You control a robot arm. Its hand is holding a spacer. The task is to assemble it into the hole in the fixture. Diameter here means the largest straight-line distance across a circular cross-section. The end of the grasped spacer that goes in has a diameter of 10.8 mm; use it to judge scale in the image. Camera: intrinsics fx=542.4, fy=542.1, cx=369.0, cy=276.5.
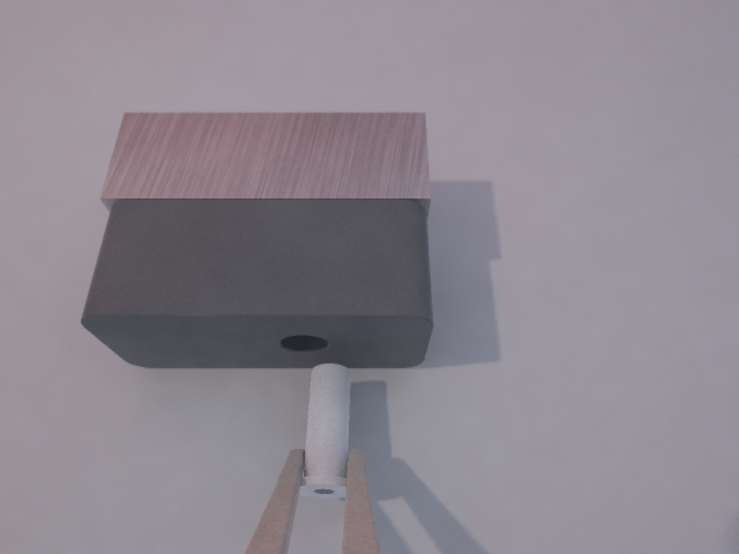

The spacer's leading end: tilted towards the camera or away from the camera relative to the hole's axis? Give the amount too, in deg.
Away, 6.7°
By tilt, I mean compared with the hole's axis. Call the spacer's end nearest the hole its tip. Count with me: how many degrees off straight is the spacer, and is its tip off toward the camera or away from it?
6.7 degrees, away from the camera.
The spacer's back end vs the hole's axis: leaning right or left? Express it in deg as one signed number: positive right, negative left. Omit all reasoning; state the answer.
-1.4
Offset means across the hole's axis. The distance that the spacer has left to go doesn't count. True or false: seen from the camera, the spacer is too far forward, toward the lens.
False
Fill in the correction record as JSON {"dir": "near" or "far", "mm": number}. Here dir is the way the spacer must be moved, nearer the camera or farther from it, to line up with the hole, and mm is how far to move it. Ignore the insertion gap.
{"dir": "near", "mm": 6.1}
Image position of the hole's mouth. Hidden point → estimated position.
(304, 344)
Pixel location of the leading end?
(331, 372)
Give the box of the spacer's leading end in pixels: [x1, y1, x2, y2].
[311, 363, 350, 380]
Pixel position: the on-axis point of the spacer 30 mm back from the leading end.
(324, 484)
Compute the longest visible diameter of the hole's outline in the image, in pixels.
48 px
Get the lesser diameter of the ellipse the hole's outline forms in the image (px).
17 px
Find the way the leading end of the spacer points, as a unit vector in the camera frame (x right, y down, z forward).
[0.01, -0.82, 0.57]
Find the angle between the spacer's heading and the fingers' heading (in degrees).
40.3°
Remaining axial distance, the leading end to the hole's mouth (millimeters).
5.5 mm
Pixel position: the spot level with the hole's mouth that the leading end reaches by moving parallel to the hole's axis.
(331, 353)
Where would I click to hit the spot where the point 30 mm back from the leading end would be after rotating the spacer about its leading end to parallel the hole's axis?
(327, 487)
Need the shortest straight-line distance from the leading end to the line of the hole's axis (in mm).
9.7 mm
